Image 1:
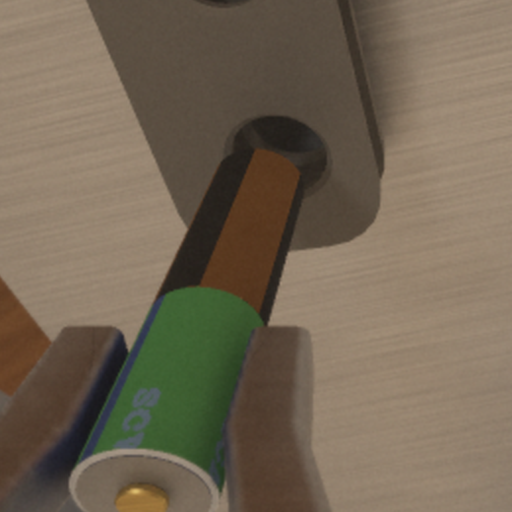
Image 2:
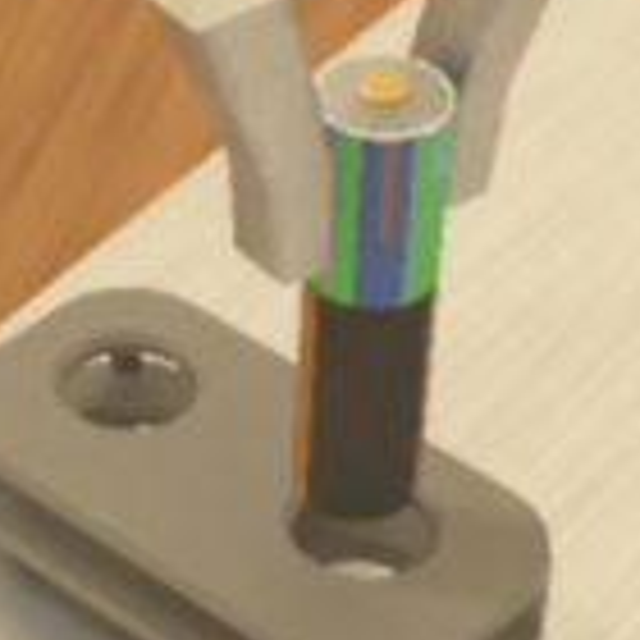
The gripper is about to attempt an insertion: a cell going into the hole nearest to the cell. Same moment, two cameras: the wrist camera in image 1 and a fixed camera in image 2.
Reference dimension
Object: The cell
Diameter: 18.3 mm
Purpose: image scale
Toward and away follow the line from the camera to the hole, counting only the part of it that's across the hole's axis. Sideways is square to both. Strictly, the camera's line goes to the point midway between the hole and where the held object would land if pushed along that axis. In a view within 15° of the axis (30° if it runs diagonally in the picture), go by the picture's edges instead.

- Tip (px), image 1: [260, 184]
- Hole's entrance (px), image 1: [278, 159]
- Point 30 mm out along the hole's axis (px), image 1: [244, 255]
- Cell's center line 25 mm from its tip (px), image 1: [228, 270]
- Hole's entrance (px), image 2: [363, 521]
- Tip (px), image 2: [355, 479]
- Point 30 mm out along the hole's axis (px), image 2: [375, 358]
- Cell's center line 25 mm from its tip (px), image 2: [365, 341]
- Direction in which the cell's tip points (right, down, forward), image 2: [-0.02, 0.69, 0.72]
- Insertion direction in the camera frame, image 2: [-0.02, 0.69, 0.72]
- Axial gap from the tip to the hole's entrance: 9.0 mm
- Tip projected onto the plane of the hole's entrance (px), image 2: [352, 526]
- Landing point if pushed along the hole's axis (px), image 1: [269, 159]

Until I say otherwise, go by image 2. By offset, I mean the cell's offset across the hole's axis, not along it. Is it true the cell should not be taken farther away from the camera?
No

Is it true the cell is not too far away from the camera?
Yes
